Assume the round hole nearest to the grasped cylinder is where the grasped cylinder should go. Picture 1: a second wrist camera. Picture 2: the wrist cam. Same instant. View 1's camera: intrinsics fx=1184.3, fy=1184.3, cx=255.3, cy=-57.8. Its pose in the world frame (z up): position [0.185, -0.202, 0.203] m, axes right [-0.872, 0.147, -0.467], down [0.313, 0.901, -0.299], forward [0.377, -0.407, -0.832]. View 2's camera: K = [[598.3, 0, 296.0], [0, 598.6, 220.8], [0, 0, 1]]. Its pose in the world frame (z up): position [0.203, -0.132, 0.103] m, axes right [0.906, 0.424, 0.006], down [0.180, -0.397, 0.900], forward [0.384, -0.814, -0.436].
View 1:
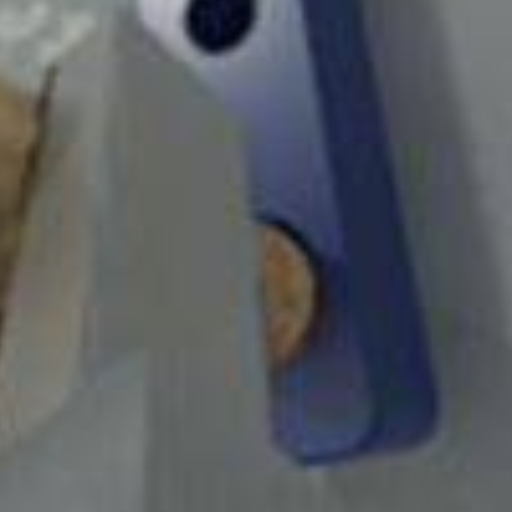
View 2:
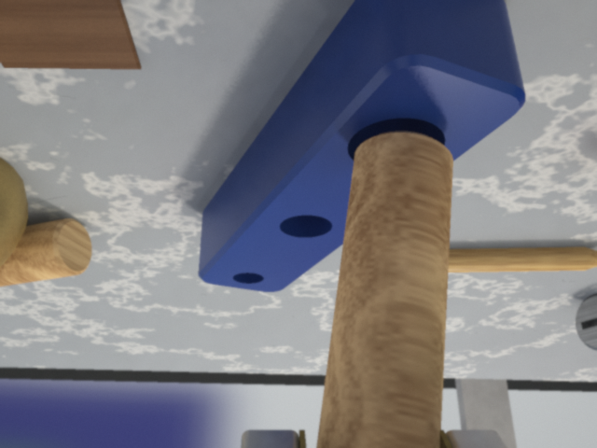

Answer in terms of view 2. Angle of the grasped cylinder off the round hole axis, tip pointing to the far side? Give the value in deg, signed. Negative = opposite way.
2

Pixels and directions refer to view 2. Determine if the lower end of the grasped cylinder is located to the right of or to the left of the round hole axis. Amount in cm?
0.2 cm right

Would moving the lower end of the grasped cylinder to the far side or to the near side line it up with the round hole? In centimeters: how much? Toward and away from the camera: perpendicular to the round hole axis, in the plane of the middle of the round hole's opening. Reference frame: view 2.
0.1 cm to the far side

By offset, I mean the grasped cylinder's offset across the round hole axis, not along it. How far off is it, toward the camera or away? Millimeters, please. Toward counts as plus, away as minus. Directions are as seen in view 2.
+1 mm

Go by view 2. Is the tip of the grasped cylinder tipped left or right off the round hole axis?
Right

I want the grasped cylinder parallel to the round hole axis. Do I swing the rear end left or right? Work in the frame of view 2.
Right
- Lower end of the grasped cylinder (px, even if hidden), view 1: (248, 298)
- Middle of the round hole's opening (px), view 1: (260, 287)
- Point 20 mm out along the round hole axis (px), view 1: (197, 279)
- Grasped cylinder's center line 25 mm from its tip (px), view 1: (187, 273)
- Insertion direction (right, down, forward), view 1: [0.47, 0.30, 0.83]
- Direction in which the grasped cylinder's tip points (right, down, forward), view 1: [0.34, 0.40, 0.85]
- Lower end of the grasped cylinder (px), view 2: (403, 156)
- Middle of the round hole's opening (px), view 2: (395, 146)
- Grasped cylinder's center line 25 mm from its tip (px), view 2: (394, 255)
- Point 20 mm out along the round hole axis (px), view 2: (403, 223)
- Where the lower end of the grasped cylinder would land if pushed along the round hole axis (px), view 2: (402, 143)
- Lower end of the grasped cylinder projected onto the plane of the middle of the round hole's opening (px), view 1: (259, 299)

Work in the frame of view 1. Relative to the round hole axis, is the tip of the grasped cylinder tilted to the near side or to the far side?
Far side

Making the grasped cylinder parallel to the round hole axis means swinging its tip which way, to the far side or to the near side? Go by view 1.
Near side

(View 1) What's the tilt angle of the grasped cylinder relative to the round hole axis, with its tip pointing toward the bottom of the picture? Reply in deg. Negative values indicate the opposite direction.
6
